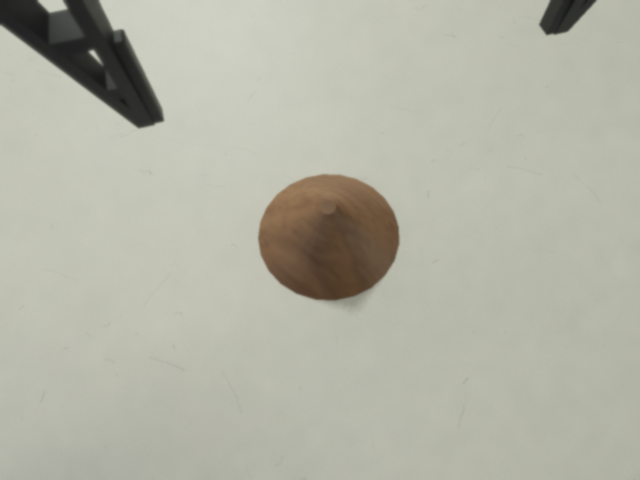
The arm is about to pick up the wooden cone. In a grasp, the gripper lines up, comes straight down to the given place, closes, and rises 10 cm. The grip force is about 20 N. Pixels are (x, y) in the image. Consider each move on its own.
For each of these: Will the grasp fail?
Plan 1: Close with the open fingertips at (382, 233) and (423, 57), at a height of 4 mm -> Yes.
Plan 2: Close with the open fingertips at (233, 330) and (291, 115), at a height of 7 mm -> Yes.
